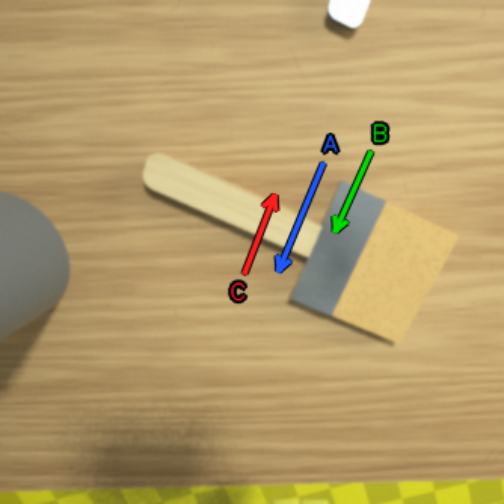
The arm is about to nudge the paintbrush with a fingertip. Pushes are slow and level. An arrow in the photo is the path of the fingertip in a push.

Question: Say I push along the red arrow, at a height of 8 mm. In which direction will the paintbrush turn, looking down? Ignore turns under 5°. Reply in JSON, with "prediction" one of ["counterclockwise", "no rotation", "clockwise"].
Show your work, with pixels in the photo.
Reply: The push goes from (244, 272) to (274, 196).
In the photo, it goes mostly up.
The center of mass is at (329, 247).
The push's line passes left of the center of mass.
Pushing up, left of the center of mass, turns it clockwise.
Answer: {"prediction": "clockwise"}
